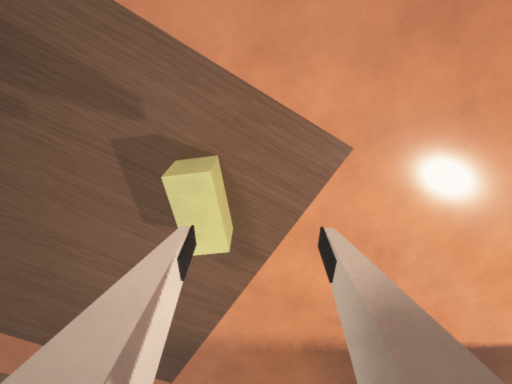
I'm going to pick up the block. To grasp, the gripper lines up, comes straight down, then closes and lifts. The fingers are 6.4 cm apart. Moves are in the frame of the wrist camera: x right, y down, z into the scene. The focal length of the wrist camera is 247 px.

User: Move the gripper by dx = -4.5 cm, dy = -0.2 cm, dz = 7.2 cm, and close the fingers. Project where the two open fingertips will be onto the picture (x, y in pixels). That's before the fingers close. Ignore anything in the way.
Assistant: (162, 216) and (241, 217)

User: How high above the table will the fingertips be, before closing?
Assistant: 2.2 cm

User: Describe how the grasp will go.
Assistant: It's held firmly, and lifts cleanly.
